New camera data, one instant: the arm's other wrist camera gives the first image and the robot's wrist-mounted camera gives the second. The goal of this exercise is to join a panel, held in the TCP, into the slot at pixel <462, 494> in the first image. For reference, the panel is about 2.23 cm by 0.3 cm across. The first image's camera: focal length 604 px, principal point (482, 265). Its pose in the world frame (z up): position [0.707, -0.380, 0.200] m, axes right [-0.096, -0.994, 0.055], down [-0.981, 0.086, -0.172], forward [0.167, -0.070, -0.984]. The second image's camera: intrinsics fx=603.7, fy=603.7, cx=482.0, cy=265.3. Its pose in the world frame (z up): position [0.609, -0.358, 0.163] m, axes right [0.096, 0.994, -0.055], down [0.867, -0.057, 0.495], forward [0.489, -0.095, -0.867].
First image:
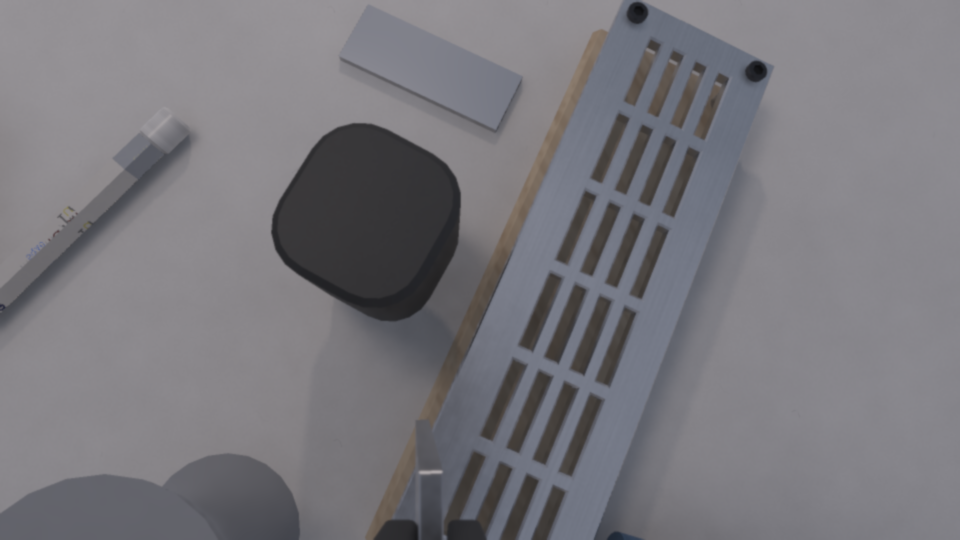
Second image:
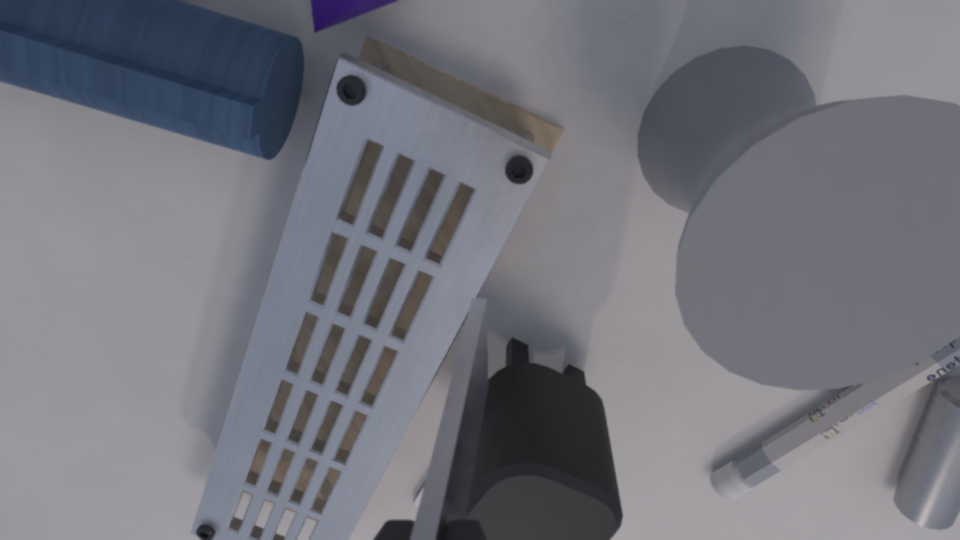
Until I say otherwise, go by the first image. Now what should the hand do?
Twist the panel 25 degrees clockwise, as seen from its back end. Shift the panel 12 mm right and 12 mm down in the image. Then push it straight in.
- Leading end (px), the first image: (422, 471)
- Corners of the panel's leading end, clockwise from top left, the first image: (415, 419), (428, 419), (429, 524), (415, 524)
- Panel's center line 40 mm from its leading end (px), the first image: (427, 520)
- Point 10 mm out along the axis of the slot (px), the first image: (466, 503)
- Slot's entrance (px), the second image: (449, 226)
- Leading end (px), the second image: (480, 342)
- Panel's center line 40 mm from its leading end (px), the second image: (449, 492)
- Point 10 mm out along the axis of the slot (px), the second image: (442, 243)
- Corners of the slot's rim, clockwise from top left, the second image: (460, 184), (474, 190), (438, 265), (425, 259)
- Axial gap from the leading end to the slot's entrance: 32 mm
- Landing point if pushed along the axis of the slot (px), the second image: (495, 271)
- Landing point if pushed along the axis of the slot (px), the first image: (419, 449)
